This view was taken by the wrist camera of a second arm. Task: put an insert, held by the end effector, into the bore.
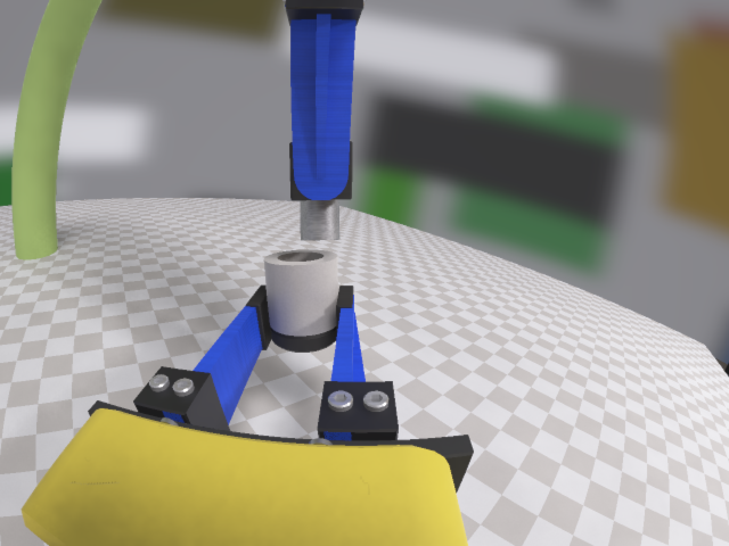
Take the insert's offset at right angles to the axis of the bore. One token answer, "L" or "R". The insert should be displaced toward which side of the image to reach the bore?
L
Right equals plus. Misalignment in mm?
8.2 mm
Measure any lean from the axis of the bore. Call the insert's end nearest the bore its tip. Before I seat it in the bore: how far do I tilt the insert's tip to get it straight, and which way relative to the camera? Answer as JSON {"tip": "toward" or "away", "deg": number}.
{"tip": "away", "deg": 9.2}
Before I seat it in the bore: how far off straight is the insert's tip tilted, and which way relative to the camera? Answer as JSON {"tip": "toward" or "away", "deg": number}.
{"tip": "toward", "deg": 9.2}
